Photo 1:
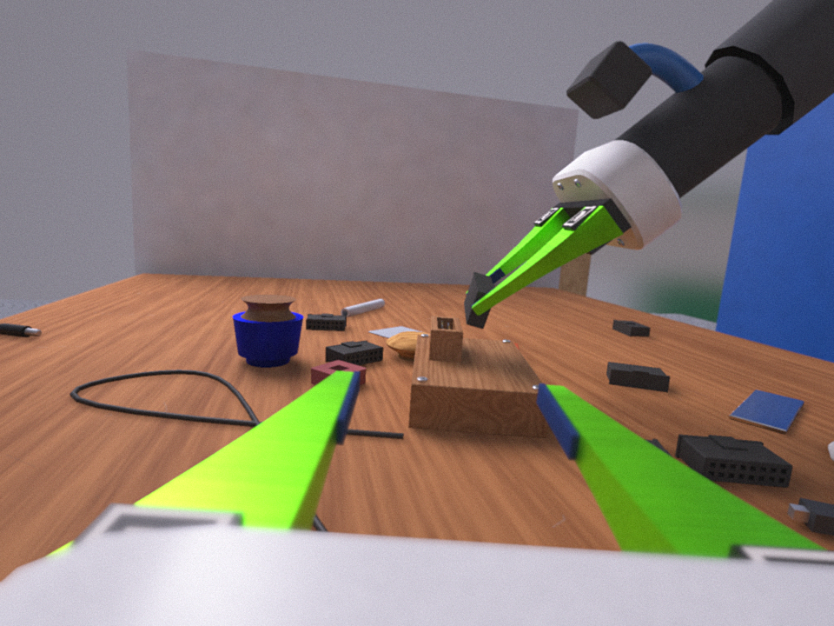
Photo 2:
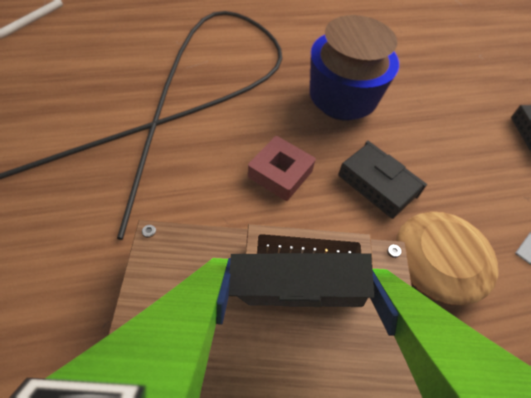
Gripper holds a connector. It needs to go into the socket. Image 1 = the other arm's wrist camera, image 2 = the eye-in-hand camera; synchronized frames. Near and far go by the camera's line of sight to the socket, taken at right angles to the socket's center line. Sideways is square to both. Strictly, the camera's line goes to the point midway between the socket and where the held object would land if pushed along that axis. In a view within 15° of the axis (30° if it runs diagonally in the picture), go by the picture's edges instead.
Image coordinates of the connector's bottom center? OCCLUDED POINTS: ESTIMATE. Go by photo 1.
(473, 315)
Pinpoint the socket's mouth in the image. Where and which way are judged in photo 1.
(446, 323)
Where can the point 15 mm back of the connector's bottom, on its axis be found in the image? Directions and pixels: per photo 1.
(480, 294)
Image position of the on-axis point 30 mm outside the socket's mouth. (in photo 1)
(449, 276)
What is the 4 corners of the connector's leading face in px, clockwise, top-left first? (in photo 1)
(463, 302), (479, 307), (483, 329), (466, 324)
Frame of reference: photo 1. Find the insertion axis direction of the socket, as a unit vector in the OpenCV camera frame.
[-0.06, 0.98, 0.17]
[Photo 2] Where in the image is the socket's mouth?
(309, 252)
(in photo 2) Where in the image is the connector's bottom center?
(304, 288)
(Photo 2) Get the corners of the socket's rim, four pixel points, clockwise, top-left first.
(258, 233), (360, 242), (362, 271), (256, 262)
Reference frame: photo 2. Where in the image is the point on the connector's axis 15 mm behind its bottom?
(301, 279)
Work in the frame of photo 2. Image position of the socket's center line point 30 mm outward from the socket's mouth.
(325, 205)
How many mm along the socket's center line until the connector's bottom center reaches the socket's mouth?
6.7 mm
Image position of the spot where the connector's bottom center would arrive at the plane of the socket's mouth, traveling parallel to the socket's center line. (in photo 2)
(301, 296)
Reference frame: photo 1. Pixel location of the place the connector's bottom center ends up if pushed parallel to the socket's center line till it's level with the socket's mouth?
(472, 325)
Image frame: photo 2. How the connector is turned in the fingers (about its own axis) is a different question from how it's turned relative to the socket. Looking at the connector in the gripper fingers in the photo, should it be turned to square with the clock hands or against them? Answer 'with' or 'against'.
with
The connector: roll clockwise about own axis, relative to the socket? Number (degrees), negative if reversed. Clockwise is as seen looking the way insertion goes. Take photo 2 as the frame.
-1
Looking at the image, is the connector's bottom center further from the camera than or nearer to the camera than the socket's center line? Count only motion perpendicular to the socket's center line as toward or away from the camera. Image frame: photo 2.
nearer
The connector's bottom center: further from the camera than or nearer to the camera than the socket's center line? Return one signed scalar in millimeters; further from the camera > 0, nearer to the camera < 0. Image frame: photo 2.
-16.5
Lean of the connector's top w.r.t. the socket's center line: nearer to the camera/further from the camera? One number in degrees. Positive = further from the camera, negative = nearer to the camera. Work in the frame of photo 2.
-16
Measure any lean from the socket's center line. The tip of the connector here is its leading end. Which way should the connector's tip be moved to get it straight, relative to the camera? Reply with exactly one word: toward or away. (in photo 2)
toward
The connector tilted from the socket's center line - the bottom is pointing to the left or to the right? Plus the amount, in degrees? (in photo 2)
7° right
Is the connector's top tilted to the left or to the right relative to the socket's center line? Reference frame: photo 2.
left
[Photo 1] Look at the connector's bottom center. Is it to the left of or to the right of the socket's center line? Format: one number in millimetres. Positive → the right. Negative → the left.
16.6
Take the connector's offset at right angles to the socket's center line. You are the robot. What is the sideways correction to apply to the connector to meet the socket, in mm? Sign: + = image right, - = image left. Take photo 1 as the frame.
-16.6 mm
